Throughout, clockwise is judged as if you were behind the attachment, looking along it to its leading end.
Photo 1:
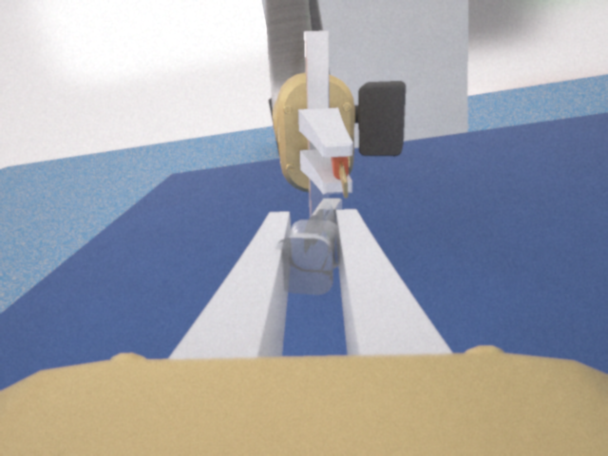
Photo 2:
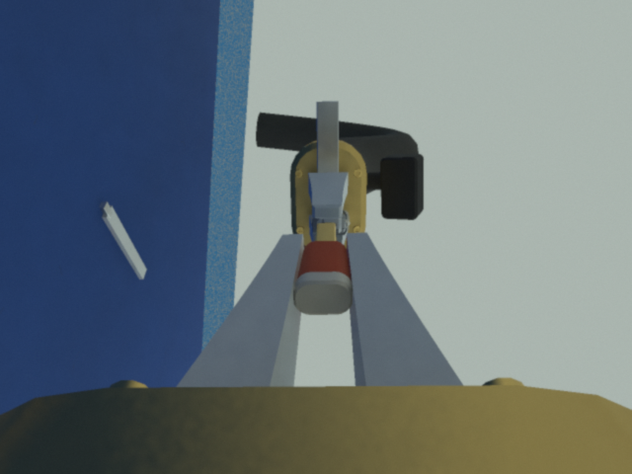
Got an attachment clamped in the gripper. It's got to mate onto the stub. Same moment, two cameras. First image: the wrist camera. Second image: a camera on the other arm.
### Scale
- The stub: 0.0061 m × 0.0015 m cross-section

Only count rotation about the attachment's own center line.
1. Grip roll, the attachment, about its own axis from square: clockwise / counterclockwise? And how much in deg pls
clockwise, 1°
